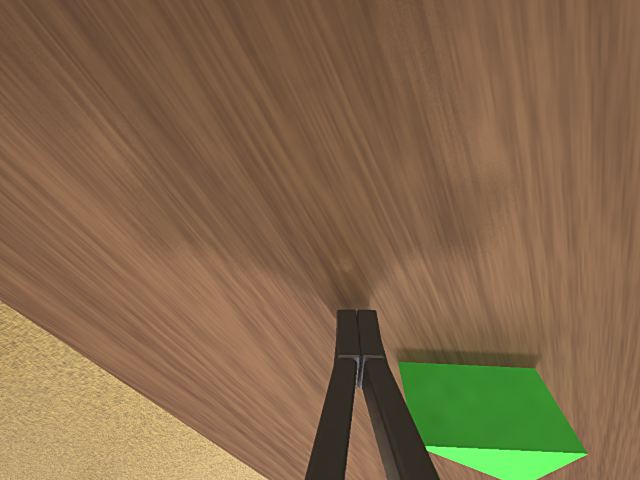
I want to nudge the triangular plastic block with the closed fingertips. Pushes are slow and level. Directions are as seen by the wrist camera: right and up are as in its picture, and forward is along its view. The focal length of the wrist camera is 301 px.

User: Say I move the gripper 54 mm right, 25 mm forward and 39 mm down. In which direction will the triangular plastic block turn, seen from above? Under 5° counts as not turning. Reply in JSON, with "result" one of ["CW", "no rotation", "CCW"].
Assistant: {"result": "CCW"}

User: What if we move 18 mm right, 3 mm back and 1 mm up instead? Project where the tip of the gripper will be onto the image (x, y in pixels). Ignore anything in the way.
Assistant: (407, 325)
